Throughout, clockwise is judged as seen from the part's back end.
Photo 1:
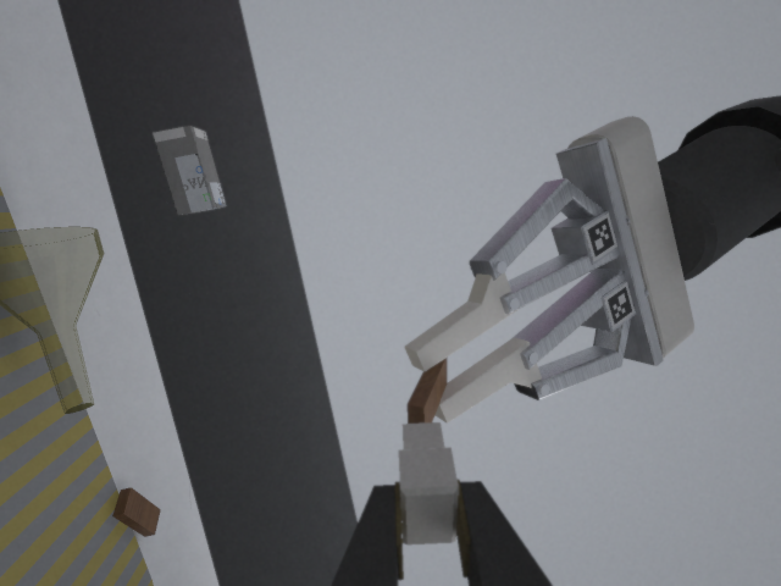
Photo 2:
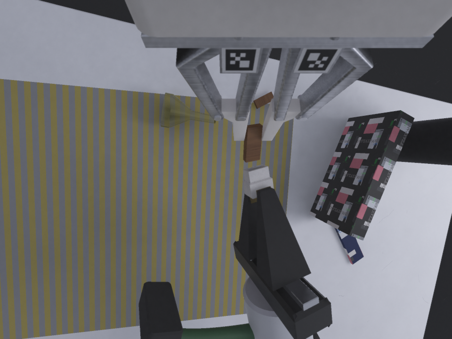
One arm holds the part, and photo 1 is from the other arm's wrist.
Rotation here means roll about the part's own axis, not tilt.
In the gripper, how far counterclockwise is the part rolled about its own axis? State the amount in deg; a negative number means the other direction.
21
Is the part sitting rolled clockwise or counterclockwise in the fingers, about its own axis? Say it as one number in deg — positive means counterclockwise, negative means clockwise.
21
